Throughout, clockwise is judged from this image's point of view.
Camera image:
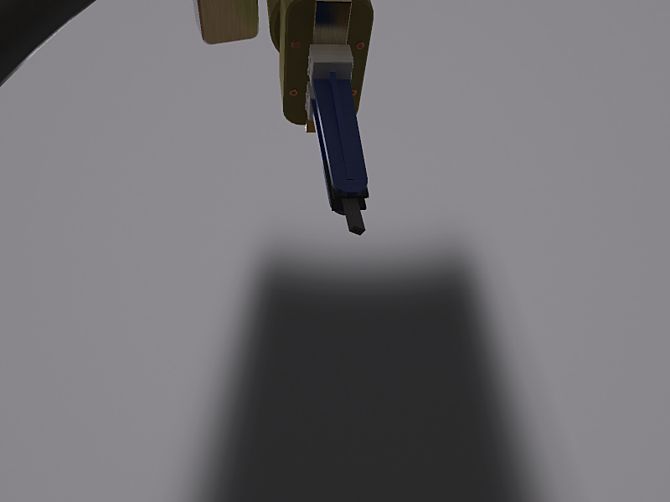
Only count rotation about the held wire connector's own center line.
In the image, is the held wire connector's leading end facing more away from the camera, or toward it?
Toward
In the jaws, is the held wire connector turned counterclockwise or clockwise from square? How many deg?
Clockwise, 31.1 degrees
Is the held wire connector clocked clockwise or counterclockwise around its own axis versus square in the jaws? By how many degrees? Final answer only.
Clockwise, 31.1 degrees
